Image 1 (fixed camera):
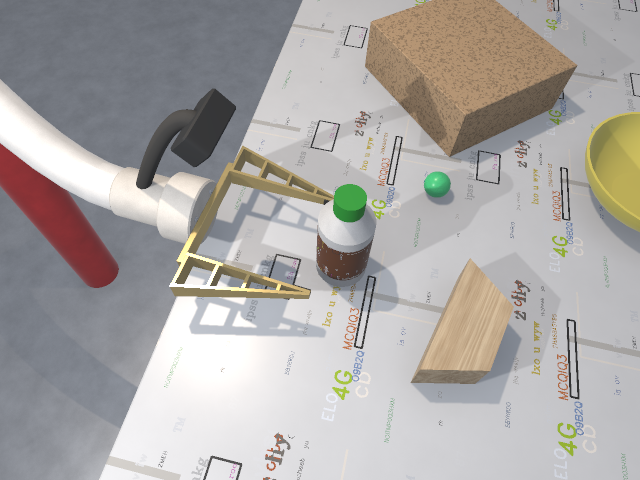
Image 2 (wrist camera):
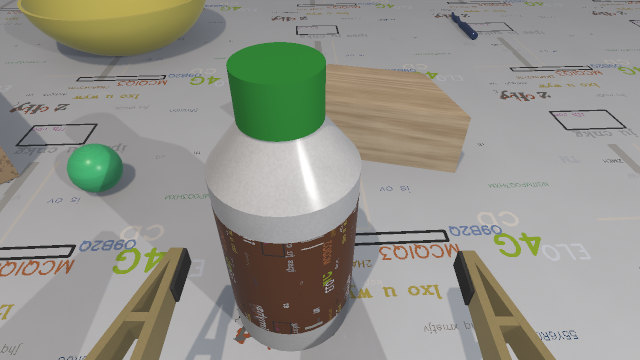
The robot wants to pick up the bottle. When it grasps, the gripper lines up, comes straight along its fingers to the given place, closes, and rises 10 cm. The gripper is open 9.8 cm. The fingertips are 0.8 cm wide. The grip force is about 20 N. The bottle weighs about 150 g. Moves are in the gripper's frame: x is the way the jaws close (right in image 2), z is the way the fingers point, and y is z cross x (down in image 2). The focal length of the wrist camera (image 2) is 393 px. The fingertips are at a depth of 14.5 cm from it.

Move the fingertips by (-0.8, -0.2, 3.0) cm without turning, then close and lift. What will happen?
It's held firmly, and lifts cleanly.

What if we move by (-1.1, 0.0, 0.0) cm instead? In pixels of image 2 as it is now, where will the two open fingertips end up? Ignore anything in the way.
(158, 254) and (424, 257)
